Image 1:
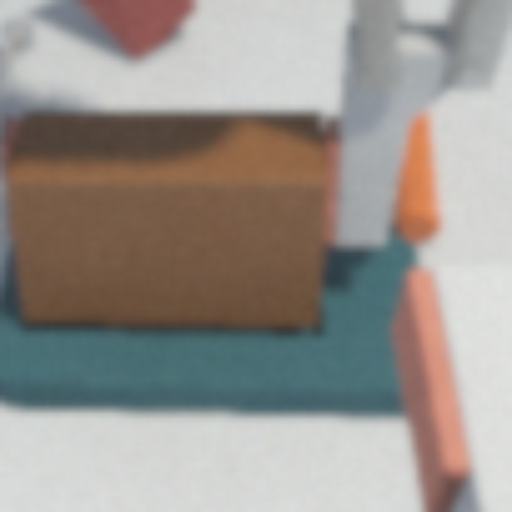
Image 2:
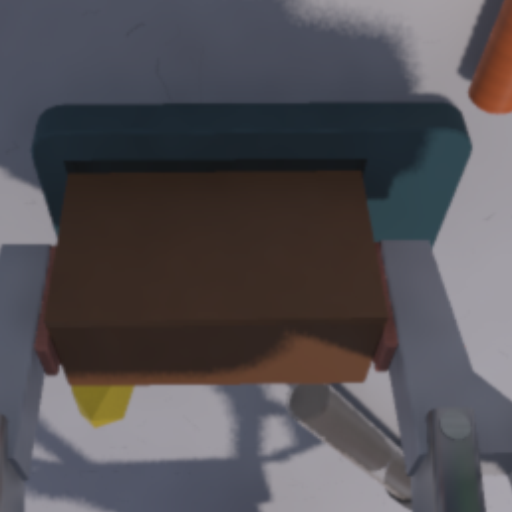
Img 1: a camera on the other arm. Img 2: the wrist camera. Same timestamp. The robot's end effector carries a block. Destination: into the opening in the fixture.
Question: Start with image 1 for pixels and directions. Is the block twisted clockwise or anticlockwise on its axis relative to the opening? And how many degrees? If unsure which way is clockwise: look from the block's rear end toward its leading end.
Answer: 0°
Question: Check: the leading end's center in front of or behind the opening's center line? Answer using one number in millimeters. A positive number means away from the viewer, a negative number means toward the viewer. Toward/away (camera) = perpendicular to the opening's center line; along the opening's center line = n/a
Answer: -0.5
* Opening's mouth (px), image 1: (173, 290)
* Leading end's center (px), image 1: (172, 287)
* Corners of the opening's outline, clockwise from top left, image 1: (35, 249), (319, 252), (323, 335), (20, 330)
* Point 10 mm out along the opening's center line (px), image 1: (172, 252)
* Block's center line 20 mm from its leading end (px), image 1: (170, 207)
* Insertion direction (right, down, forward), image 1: [0.06, 0.73, 0.68]
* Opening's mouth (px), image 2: (215, 202)
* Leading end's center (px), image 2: (215, 208)
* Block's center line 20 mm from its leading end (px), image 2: (216, 288)
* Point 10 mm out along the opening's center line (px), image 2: (216, 240)
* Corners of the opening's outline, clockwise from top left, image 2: (63, 160), (367, 158), (348, 238), (84, 240)
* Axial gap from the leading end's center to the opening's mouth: 1.2 mm
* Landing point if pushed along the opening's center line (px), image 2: (215, 203)
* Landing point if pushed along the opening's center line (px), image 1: (172, 292)
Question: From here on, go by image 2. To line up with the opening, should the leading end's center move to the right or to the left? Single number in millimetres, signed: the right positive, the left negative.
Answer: 0.2
